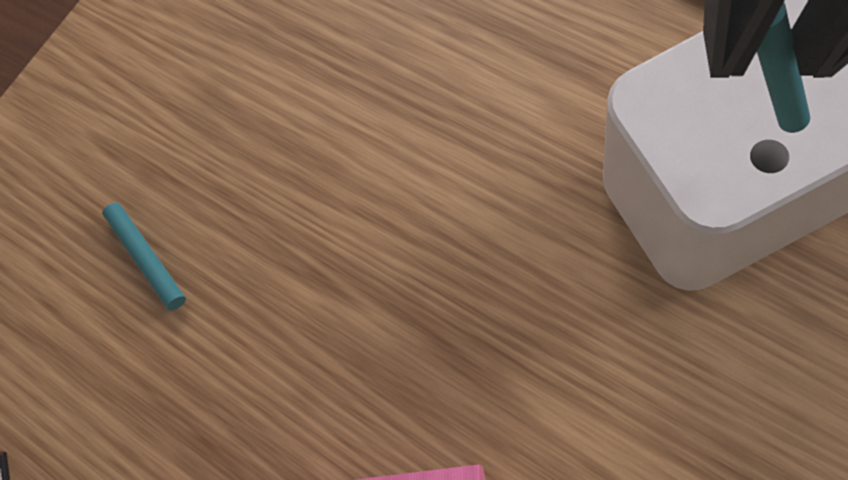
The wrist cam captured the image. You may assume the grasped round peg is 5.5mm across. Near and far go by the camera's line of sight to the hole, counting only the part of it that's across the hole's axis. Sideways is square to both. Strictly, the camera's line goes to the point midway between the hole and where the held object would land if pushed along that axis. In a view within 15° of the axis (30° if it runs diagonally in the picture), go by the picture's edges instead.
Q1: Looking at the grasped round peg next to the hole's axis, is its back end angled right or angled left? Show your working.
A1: Leading end at (793, 119)
30 mm back along its center line: (771, 31)
If it were straight, that would be at (842, 24)
The difference has a component of 60.8 px left
At about 7.0 px/mm, that's 60.8 / 7.0 = 8.7 mm
Its back end leans asin(8.7 / 30) = 17° that way, so its leading end points right
=> left
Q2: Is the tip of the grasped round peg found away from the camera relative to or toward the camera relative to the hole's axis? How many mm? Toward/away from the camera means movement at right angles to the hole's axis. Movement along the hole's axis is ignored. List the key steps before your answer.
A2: Leading end at (793, 119), hole at (769, 156)
Gap along the axis ≈ 12.1 mm
Pushed straight in, it lands at (779, 148)
Its miss has a component of 11.2 px away from the camera
Scale that way ≈ 4.71 px/mm
Offset = 11.2 / 4.71 = 2.4 mm
=> away, 2.4 mm
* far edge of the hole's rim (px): (777, 141)
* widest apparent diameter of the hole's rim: 40 px
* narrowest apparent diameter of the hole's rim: 34 px
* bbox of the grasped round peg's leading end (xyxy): [777, 105, 810, 132]
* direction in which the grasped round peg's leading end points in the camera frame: [0.48, 0.32, 0.82]
